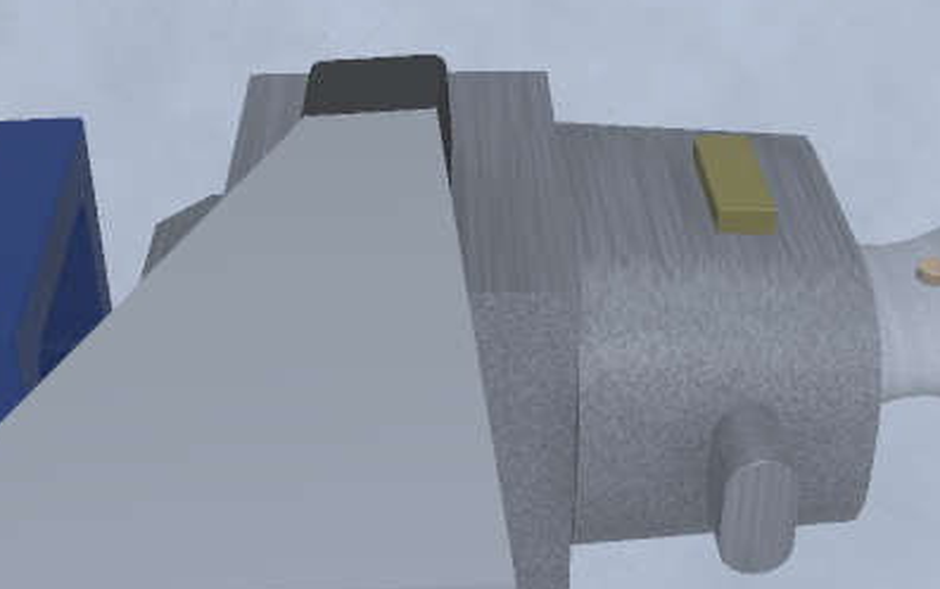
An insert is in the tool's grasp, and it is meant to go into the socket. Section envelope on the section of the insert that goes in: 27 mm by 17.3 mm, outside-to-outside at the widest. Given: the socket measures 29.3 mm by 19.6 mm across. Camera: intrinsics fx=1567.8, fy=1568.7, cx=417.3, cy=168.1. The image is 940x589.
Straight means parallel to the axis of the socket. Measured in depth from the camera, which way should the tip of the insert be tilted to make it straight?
Toward the camera
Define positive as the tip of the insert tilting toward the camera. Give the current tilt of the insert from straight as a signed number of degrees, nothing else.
-2
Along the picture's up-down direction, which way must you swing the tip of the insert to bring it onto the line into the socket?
Downward
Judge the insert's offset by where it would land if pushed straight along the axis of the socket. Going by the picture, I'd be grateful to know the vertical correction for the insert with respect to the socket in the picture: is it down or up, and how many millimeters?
Down, 2.4 mm
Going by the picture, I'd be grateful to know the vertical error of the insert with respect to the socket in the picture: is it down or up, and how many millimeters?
Up, 2.4 mm
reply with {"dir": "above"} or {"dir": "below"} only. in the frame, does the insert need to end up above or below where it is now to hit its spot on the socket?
{"dir": "below"}
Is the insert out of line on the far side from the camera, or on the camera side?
On the far side from the camera, 3.6 mm.
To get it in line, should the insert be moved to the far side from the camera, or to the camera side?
To the camera side, 3.6 mm.
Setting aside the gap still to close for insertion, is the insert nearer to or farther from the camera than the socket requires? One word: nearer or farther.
farther
